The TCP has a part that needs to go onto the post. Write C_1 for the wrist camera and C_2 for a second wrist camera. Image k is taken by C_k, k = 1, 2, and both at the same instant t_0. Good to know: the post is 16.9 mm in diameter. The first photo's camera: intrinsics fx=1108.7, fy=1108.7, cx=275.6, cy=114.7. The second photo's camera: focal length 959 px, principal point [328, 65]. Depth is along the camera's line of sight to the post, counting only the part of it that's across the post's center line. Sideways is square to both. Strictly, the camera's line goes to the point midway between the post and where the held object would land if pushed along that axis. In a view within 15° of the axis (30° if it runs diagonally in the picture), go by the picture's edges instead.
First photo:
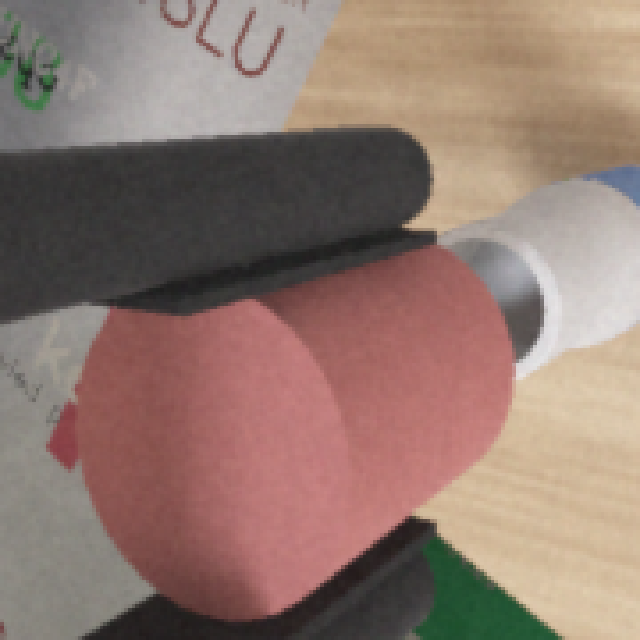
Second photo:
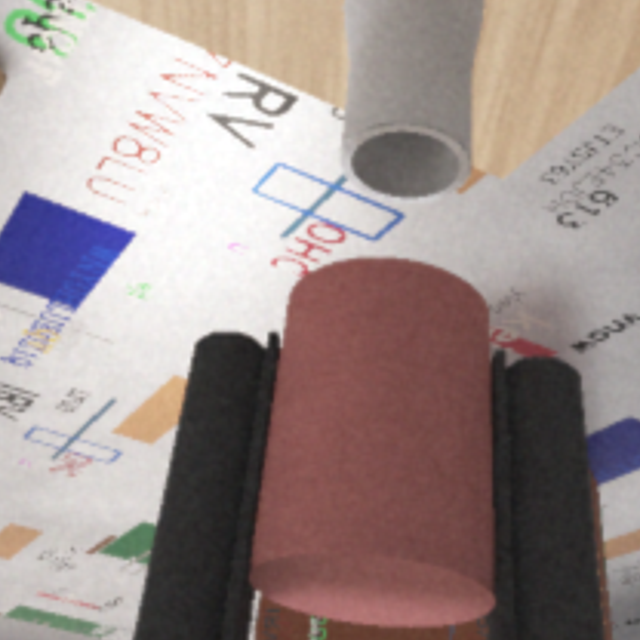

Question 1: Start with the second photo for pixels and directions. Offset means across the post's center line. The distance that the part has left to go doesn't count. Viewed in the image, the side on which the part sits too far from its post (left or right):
Left
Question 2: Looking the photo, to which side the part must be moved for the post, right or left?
Right
